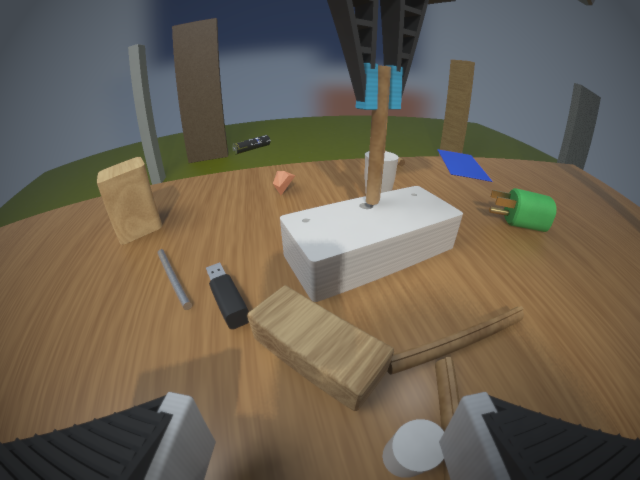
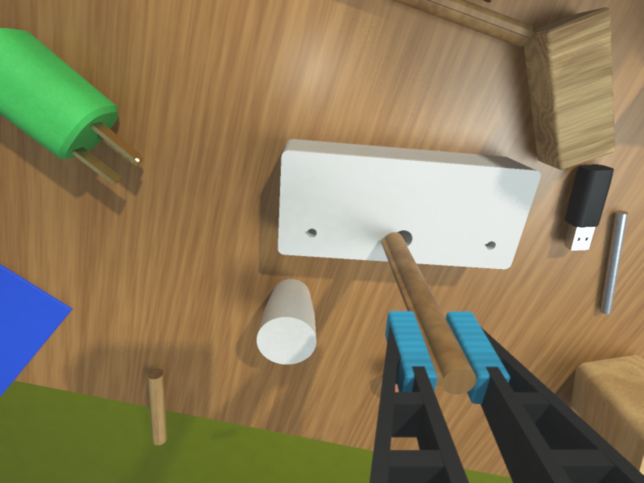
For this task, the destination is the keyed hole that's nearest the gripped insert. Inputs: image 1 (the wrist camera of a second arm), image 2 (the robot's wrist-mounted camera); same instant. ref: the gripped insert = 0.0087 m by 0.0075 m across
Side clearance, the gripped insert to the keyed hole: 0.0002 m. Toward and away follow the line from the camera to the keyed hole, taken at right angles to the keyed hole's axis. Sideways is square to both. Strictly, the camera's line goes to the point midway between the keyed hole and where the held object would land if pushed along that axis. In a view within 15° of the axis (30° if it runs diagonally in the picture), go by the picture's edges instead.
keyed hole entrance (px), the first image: (366, 205)
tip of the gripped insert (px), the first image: (372, 201)
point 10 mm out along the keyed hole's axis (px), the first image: (367, 189)
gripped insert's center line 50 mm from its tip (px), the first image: (379, 112)
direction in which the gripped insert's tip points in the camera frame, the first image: [-0.01, 0.82, 0.58]
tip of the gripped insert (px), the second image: (393, 240)
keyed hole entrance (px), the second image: (402, 239)
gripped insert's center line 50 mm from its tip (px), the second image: (428, 316)
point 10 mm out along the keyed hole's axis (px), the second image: (408, 250)
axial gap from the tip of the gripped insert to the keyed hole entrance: 1.7 mm
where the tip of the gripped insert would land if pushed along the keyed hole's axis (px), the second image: (392, 239)
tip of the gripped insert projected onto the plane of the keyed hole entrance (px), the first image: (371, 204)
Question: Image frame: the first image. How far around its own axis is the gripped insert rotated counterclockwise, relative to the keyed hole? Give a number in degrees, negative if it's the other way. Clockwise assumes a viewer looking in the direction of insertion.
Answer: 4
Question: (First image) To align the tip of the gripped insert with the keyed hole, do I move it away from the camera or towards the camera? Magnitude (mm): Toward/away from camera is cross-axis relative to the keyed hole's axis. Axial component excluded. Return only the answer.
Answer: towards, 2.5 mm
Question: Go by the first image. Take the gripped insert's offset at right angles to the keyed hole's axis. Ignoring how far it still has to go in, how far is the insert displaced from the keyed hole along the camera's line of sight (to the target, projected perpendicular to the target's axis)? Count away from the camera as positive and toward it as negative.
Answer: +2.5 mm
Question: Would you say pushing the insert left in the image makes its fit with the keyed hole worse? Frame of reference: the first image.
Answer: No
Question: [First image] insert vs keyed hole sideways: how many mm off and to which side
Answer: 3.1 mm, right
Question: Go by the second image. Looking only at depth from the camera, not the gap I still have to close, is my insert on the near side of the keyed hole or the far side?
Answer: It's on the near side.
